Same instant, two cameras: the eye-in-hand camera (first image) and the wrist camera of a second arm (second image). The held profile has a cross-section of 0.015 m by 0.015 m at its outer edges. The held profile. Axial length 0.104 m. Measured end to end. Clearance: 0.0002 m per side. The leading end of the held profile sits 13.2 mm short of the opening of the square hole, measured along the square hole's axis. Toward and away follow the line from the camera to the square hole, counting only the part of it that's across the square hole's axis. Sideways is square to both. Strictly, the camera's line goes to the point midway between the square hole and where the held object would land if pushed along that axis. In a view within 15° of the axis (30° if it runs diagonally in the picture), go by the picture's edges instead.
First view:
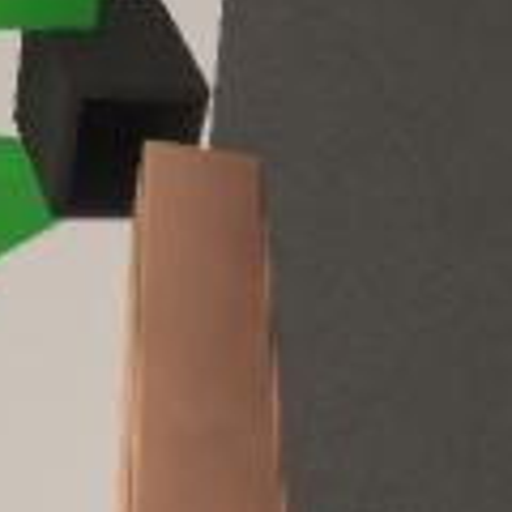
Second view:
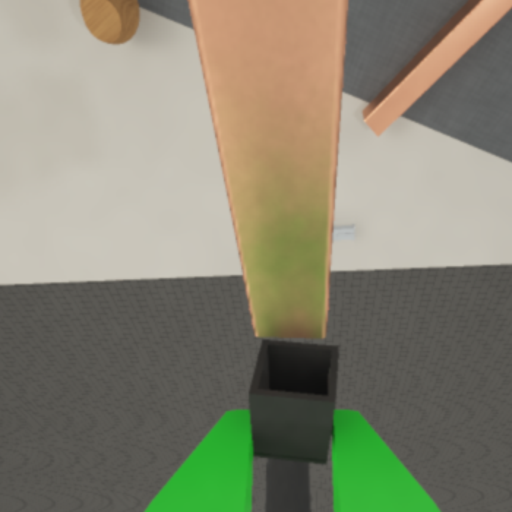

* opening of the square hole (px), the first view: (130, 156)
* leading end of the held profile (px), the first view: (194, 204)
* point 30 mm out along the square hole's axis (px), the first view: (198, 303)
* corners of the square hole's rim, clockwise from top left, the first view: (82, 97), (196, 102), (173, 208), (66, 207)
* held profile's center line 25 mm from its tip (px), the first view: (195, 325)
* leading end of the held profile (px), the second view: (291, 308)
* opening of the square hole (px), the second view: (296, 368)
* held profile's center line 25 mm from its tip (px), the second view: (286, 213)
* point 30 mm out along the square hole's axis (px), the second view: (301, 245)
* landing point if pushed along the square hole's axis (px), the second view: (290, 354)
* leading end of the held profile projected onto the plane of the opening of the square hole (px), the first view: (164, 143)
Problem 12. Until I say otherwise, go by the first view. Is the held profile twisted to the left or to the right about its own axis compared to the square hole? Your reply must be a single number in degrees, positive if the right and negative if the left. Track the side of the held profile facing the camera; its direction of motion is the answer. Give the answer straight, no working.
-3.3
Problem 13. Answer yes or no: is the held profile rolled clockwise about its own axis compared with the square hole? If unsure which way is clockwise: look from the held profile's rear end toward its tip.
no
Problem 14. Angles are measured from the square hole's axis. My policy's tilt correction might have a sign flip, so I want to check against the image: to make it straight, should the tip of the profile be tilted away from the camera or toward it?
The tip should be tilted toward the camera.
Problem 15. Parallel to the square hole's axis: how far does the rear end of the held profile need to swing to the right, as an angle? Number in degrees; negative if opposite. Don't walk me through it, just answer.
+14.1
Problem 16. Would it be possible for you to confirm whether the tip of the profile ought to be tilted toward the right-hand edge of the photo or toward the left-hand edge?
It ought to be tilted toward the left-hand edge.
